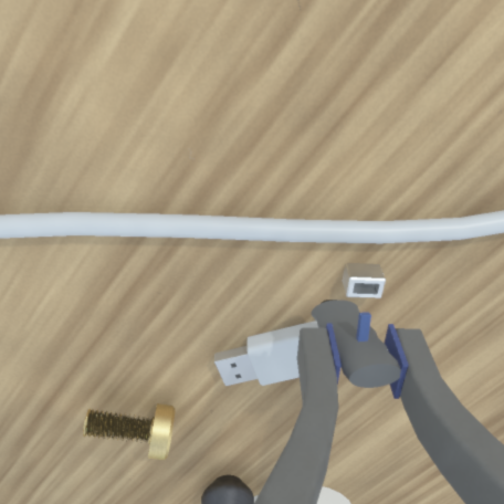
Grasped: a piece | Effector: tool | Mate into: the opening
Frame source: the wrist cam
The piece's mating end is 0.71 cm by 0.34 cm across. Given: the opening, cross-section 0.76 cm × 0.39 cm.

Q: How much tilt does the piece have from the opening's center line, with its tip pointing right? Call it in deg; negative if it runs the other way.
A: -11
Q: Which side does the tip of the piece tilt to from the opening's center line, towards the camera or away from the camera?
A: Away
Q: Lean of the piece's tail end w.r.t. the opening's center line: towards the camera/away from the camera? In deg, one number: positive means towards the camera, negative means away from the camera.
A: +6
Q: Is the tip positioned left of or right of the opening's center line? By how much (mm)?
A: Left, 11.2 mm
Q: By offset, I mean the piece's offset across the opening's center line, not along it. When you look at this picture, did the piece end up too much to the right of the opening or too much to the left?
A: left
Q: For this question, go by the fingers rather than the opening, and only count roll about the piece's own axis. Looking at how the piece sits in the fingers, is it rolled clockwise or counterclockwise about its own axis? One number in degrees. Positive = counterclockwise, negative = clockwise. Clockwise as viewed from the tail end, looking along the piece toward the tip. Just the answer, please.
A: +1
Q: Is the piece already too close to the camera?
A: Yes
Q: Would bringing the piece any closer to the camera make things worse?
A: Yes
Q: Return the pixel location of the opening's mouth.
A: [366, 288]
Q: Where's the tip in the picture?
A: [329, 301]
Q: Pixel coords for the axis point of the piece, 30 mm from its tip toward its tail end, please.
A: [365, 360]
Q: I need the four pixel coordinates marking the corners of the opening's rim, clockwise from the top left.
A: [354, 282], [380, 283], [377, 294], [352, 293]
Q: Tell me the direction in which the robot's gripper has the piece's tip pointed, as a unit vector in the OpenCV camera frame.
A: [-0.19, -0.45, 0.87]
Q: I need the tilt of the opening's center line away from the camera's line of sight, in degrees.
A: 37°
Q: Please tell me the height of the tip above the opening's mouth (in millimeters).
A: 7.1 mm
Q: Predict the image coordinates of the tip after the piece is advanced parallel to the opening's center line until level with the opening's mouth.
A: [325, 287]
